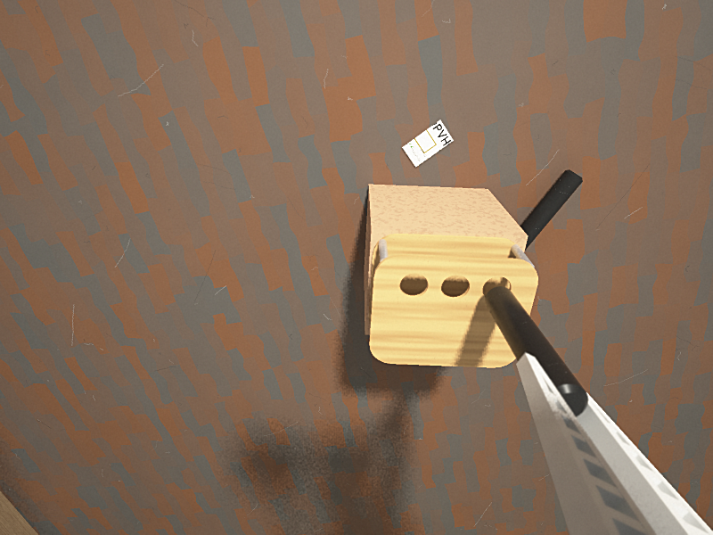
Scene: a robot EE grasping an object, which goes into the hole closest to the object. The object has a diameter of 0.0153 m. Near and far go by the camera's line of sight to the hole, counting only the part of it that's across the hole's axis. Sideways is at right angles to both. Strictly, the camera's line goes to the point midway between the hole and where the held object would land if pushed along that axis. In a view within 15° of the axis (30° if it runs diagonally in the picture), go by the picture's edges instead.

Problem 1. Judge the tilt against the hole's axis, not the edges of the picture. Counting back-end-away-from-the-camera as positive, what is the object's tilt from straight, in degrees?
-6 degrees
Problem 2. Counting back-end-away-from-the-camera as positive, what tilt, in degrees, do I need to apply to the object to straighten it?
6 degrees
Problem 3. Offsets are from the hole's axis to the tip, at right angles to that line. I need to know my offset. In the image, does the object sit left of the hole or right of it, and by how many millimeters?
Left of it, 2 mm
